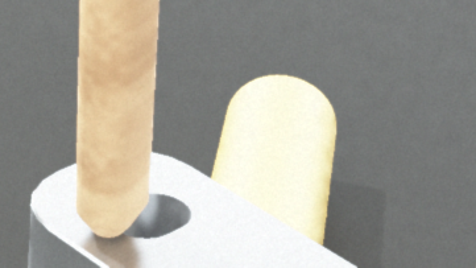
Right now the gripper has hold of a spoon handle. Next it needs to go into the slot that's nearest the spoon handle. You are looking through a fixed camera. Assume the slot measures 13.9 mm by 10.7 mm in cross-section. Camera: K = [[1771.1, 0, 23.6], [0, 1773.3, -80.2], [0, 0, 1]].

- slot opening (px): (150, 215)
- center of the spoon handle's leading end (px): (111, 221)
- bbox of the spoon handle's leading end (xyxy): [89, 206, 133, 237]
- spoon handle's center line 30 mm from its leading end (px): (117, 65)
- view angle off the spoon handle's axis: 48 degrees
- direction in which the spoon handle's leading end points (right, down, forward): [0.00, 0.84, 0.54]
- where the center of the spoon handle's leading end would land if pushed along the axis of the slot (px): (111, 227)
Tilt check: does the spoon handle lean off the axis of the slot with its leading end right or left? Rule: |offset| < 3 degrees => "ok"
ok
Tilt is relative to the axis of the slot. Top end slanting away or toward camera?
toward
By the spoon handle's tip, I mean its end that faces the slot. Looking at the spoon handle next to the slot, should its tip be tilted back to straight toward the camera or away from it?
Its tip should be tilted back toward the camera.
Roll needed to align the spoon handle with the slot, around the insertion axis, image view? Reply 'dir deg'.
cw 11
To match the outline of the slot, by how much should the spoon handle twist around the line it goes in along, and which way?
Clockwise, 11°.
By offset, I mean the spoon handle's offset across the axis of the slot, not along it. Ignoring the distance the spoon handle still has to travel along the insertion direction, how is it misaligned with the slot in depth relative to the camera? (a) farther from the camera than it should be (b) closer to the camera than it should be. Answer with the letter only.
b
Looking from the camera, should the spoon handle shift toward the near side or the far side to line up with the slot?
Far side
